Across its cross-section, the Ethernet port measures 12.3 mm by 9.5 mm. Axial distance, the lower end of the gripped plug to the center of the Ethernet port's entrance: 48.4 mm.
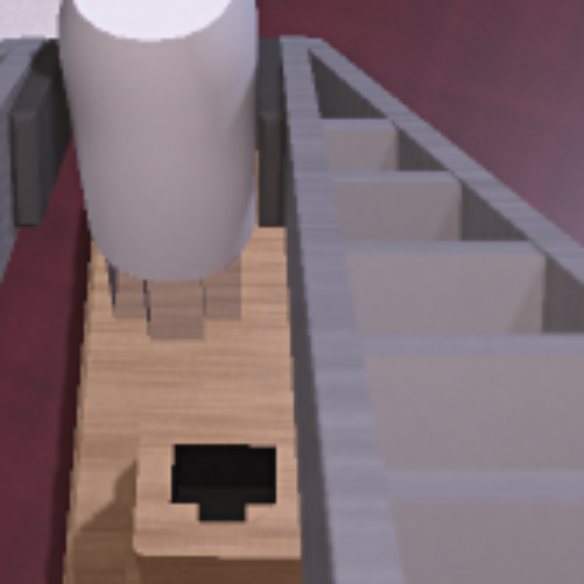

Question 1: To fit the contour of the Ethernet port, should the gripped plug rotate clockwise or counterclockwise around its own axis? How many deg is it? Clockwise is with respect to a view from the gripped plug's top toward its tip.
1.1° clockwise
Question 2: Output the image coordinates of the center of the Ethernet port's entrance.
(223, 473)
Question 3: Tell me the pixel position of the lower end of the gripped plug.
(179, 288)
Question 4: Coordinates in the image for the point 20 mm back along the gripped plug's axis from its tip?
(170, 179)
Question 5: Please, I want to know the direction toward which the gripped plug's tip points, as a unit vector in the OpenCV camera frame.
[0.00, 0.55, 0.84]
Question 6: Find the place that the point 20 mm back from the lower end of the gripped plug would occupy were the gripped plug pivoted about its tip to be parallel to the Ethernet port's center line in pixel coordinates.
(170, 179)
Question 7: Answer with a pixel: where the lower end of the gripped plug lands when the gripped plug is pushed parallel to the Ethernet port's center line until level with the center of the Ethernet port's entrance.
(194, 472)
